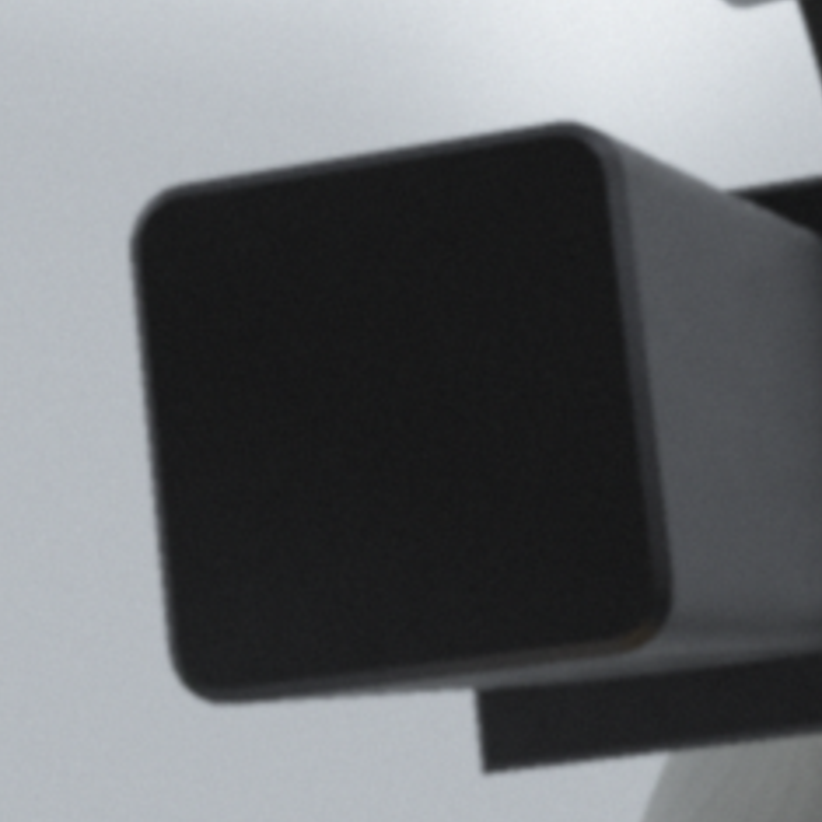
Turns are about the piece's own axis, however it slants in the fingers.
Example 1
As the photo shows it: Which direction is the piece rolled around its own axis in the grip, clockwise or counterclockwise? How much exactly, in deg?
4.8° clockwise

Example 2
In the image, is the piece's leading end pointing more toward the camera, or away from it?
Toward

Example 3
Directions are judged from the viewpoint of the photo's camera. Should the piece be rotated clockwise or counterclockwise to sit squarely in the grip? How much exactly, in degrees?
4.8° counterclockwise

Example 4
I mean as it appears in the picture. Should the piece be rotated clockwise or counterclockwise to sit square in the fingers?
Counterclockwise

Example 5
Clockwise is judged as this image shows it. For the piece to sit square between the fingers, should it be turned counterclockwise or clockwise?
Counterclockwise
